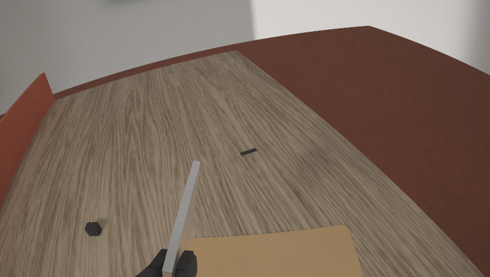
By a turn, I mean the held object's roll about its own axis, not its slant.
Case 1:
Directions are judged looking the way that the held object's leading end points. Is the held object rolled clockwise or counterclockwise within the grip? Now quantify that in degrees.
clockwise, 11.4°

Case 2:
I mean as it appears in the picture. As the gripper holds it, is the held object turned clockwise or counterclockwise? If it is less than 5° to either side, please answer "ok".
clockwise

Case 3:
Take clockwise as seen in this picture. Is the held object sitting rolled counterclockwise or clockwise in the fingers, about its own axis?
clockwise
